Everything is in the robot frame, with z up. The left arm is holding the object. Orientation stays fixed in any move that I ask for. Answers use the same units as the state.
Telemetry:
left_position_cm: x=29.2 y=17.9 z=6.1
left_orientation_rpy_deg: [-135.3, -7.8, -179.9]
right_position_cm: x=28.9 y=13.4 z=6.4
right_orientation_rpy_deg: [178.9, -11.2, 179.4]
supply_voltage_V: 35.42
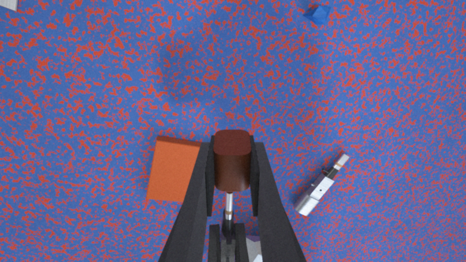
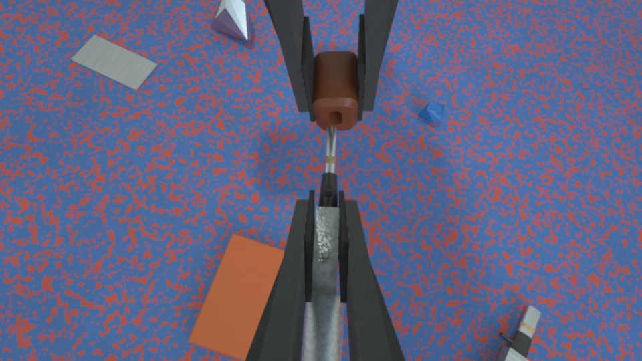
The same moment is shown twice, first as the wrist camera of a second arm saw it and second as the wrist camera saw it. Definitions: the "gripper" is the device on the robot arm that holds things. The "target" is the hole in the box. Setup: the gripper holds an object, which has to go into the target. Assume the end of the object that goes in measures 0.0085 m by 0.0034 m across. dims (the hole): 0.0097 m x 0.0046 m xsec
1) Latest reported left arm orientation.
[-135.3, -7.8, -179.9]

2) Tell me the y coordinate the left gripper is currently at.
17.9

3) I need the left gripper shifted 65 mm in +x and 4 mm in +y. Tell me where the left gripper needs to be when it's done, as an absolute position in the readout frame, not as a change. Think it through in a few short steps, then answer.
Now at x=29.2 y=17.9 z=6.1
Move by x=6.5 y=0.4 z=0.0
x: 29.2 + 6.5 = 35.7
y: 17.9 + 0.4 = 18.3
z: 6.1 + 0.0 = 6.1
Final answer: x=35.7 y=18.3 z=6.1
